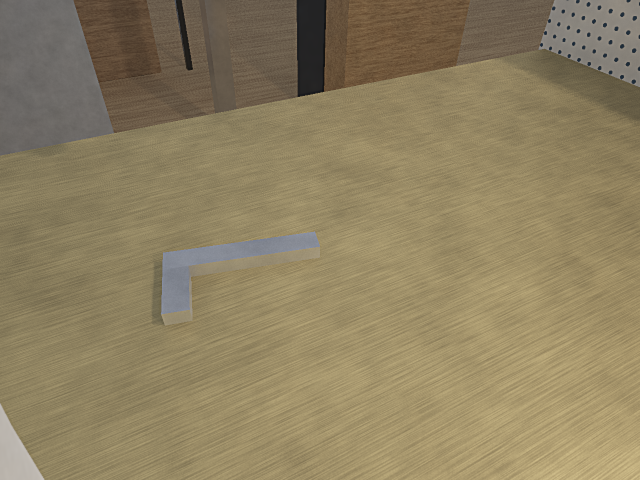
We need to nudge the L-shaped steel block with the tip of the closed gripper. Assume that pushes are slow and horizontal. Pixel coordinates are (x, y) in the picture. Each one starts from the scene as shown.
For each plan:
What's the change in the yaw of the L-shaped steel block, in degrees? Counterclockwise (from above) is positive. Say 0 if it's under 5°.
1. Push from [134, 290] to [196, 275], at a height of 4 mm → 0
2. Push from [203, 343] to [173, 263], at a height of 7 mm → -39
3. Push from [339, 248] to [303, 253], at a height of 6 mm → 0
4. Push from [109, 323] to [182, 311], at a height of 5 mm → 13
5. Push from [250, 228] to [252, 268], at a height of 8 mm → -30
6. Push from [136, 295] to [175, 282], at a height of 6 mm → 0
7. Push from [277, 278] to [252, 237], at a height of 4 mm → 36
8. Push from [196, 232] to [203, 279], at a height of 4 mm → 29
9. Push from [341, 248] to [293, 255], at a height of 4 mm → 0
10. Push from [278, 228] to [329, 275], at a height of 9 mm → -33
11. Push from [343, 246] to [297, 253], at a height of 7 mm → 0
